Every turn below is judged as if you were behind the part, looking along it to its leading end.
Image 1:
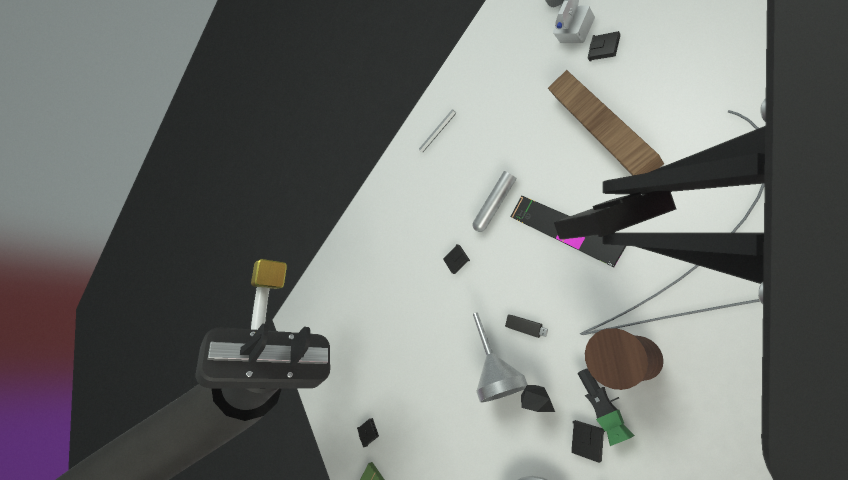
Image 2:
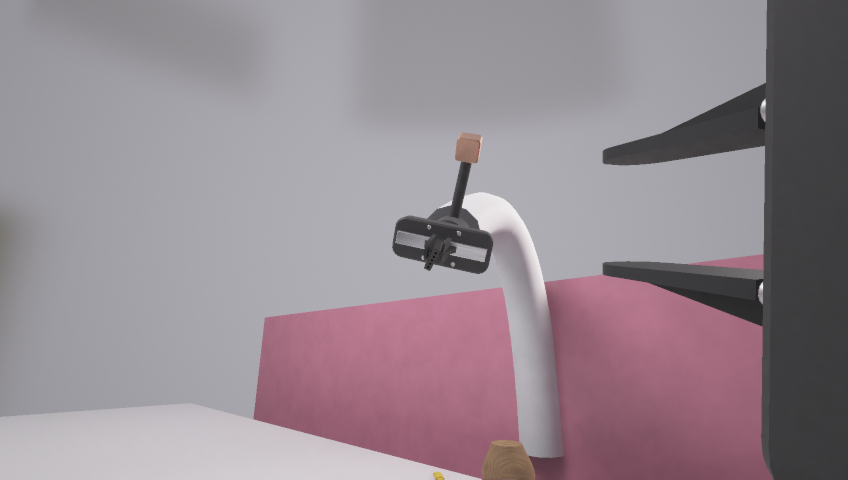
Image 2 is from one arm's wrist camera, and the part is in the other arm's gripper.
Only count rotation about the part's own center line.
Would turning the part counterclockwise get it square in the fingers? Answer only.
No
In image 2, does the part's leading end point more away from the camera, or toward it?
Toward
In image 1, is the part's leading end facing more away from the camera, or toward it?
Away
